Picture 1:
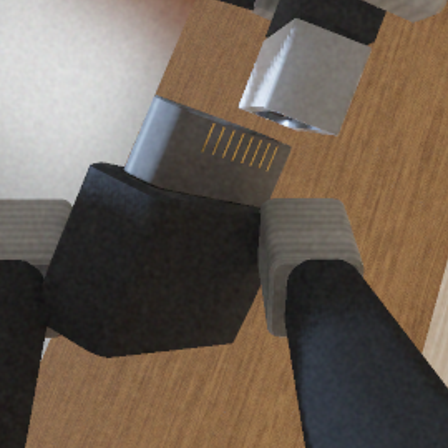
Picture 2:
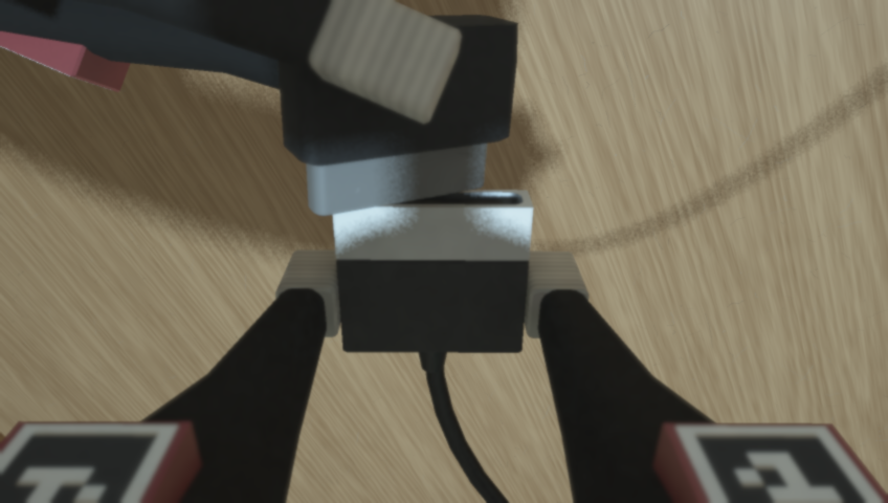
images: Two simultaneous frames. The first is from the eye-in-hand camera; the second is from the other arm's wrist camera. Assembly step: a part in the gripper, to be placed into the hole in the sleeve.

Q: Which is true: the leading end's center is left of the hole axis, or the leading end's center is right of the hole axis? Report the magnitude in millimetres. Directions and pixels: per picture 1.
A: 6 mm left
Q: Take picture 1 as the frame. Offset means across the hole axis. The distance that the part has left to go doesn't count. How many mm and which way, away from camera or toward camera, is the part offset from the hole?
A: 6 mm toward the camera.
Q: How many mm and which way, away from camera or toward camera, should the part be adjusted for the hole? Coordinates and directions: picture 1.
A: 6 mm away from the camera.
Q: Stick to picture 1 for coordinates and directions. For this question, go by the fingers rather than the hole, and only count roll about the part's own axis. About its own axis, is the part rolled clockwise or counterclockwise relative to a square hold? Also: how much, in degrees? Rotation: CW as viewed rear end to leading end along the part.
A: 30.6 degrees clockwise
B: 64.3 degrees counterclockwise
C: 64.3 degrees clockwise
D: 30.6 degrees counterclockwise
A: D
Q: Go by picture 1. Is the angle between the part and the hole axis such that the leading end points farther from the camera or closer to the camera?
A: Closer
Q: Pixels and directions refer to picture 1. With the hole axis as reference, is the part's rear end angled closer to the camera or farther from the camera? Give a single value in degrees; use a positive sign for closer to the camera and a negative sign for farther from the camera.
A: -2.2
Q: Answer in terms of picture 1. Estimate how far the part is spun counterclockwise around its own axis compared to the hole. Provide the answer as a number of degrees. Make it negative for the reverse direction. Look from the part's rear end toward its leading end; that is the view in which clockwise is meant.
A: 30.2
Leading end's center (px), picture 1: (230, 123)
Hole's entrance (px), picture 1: (281, 119)
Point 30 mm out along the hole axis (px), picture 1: (198, 335)
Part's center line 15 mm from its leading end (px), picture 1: (183, 234)
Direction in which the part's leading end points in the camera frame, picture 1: [0.39, -0.91, -0.11]
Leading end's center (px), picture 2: (401, 195)
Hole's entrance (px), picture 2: (433, 198)
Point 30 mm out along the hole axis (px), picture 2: (433, 22)
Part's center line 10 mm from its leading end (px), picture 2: (402, 138)
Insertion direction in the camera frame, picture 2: [-0.01, 0.90, 0.44]
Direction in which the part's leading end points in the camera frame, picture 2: [-0.05, 0.88, 0.46]
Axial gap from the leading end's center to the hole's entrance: 3 mm
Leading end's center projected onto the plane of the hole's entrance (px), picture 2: (401, 211)
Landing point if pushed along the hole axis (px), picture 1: (238, 101)
